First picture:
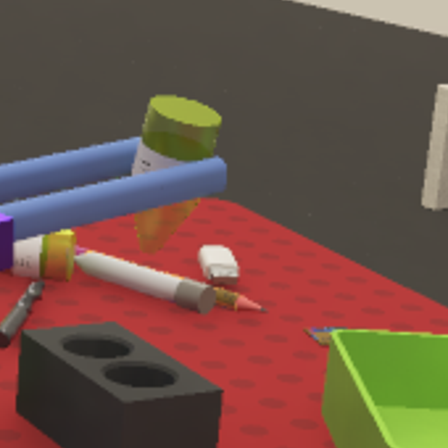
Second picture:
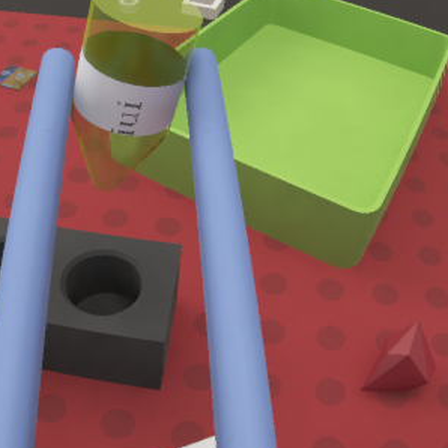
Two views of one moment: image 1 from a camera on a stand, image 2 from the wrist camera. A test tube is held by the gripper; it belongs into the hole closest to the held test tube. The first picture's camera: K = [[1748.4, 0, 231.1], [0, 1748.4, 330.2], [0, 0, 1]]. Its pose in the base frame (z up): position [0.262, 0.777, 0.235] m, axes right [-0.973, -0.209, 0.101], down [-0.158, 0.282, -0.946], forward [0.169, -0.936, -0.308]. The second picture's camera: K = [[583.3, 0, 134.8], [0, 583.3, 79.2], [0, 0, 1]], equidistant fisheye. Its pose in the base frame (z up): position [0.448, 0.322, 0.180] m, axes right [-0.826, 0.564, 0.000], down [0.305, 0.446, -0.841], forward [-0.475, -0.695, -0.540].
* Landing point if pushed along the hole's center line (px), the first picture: (136,377)
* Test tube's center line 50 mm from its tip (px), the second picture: (147,8)
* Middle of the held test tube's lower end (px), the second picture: (103,183)
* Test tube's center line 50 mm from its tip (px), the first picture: (185,112)
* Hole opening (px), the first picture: (140,374)
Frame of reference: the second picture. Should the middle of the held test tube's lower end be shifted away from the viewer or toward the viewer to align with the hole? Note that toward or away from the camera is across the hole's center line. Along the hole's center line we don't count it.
Away
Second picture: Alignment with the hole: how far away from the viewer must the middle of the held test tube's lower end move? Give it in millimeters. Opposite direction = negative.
3
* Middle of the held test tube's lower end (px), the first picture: (148,250)
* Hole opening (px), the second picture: (103,281)
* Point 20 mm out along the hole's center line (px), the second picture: (100,239)
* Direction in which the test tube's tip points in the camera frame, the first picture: [-0.26, 0.87, 0.43]
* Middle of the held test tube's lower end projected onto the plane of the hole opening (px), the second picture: (109,289)
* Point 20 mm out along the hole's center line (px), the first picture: (145,319)
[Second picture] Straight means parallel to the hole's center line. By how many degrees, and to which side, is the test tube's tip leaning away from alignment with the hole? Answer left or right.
12 degrees, left
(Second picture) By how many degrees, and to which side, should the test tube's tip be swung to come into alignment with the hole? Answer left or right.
12 degrees, right
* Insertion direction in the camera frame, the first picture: [-0.10, 0.95, 0.31]
